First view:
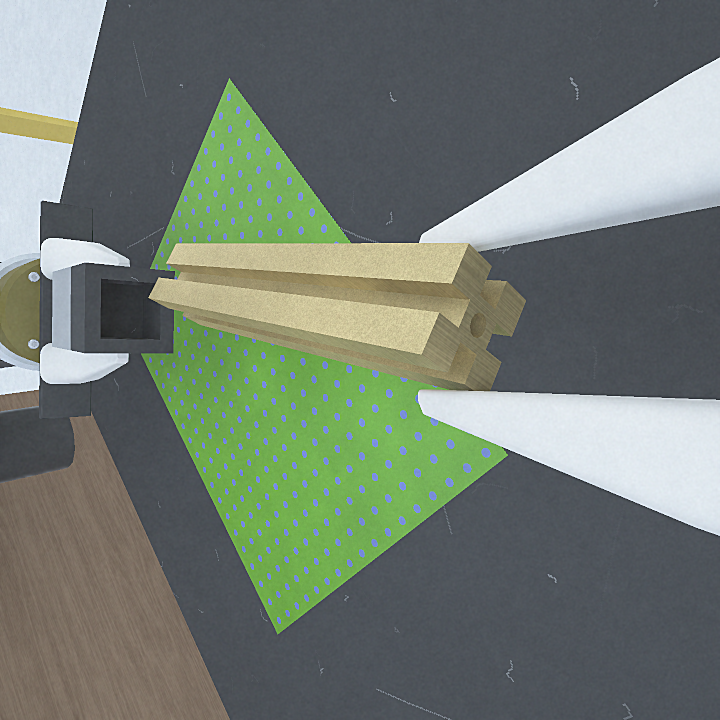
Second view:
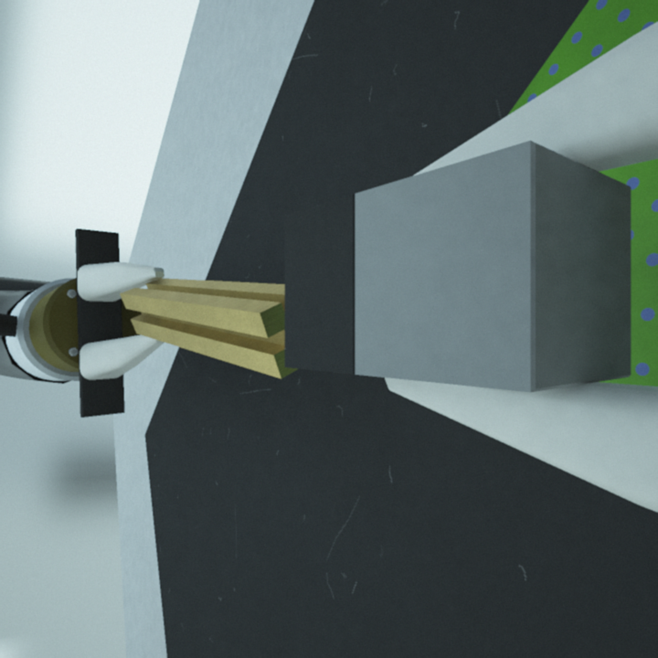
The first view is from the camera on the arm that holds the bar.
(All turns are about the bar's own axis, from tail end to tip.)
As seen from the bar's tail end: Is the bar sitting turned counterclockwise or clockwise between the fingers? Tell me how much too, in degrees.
clockwise, 23 deg
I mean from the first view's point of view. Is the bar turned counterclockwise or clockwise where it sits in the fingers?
clockwise
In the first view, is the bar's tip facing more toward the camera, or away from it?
away
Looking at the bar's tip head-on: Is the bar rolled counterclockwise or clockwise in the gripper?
counterclockwise
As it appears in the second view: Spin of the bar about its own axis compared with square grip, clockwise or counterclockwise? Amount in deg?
counterclockwise, 23 deg
